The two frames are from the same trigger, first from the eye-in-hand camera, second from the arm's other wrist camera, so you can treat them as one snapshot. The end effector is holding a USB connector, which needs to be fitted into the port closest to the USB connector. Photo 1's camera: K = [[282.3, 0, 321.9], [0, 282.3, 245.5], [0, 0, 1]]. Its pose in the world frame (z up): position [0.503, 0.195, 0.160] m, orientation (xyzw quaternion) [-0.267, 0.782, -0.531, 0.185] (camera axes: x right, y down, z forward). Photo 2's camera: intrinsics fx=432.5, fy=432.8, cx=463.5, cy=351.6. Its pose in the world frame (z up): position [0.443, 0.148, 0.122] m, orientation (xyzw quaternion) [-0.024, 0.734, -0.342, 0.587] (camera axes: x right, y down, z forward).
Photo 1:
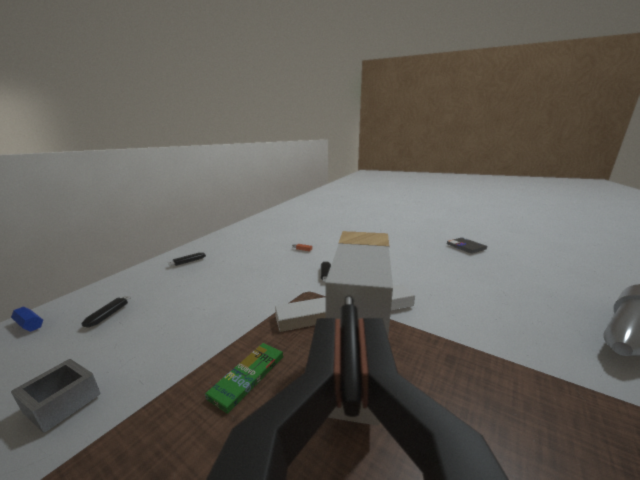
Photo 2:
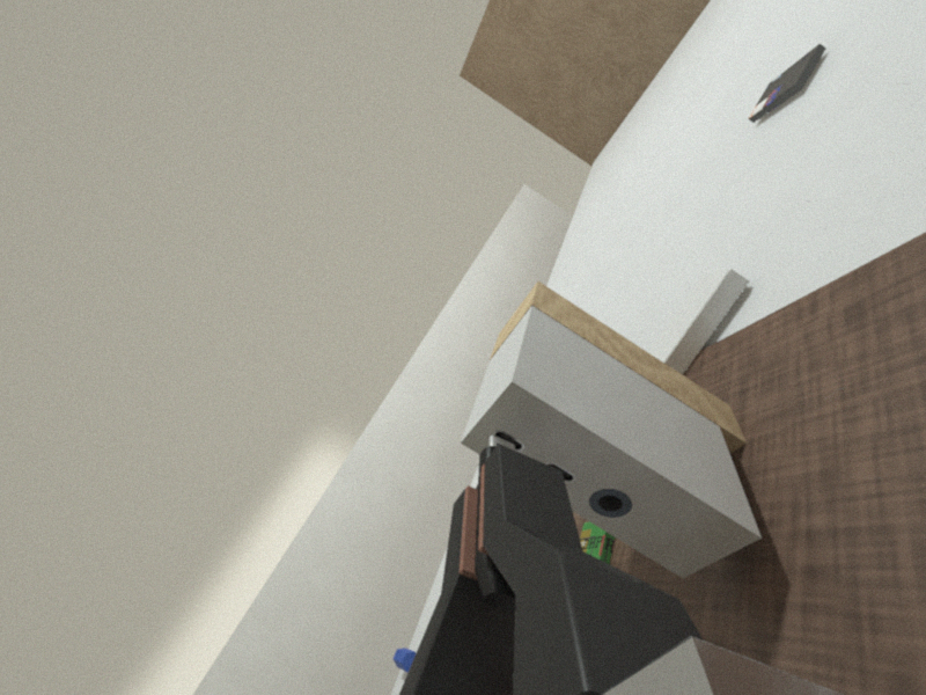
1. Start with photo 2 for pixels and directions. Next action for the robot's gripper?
Tilt the USB connector's back end 10° to the left and 3° away from the viewer, pivoting on its tip. Roll it 3° clockwise, as seen from its back end. Shift the USB connector 1.8 mm to the right and 0.7 mm away from the viewer. Then push it straight in.
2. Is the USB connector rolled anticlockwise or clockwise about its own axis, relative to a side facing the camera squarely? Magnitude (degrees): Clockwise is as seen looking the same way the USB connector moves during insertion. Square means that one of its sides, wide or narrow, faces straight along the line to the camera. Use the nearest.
31° clockwise
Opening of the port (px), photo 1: (349, 305)
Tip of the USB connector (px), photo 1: (348, 303)
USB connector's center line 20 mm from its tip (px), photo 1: (349, 338)
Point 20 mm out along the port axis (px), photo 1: (344, 333)
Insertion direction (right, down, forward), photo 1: [0.18, -0.36, 0.92]
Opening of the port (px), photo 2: (508, 440)
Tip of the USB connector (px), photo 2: (501, 442)
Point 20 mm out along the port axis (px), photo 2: (496, 493)
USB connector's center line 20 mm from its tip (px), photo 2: (502, 495)
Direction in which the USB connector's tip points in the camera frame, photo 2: [0.06, -0.50, 0.87]
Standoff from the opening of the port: 2.0 mm
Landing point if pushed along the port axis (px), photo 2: (502, 437)
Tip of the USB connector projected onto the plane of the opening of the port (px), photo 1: (349, 301)
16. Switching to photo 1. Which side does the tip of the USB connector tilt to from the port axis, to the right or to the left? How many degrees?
7° left
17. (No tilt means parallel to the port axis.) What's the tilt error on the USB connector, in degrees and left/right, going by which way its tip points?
7° left
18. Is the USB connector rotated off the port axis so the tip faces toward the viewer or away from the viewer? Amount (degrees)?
8° toward
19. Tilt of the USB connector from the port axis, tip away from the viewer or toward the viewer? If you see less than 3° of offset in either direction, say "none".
Toward
